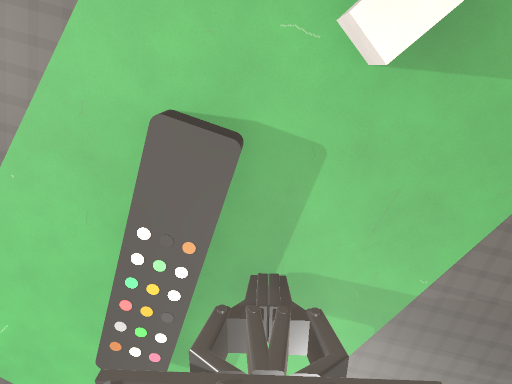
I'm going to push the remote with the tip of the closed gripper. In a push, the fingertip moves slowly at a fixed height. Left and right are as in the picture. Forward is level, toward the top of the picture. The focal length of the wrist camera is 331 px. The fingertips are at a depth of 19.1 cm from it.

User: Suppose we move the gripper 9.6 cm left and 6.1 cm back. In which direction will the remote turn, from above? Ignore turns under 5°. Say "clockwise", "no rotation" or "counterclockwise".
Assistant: clockwise

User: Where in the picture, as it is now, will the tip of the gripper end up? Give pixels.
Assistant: [119, 365]

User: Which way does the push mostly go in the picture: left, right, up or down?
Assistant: left
